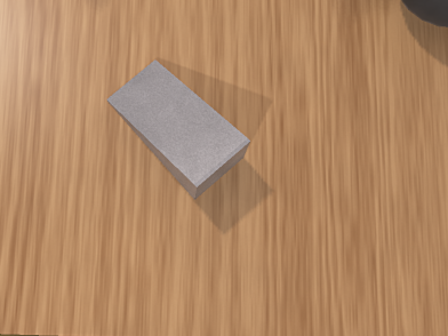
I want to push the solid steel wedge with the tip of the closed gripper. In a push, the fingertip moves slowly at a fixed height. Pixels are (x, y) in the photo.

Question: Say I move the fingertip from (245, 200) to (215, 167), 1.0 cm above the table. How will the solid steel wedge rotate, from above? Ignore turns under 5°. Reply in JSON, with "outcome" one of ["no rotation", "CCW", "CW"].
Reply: {"outcome": "no rotation"}
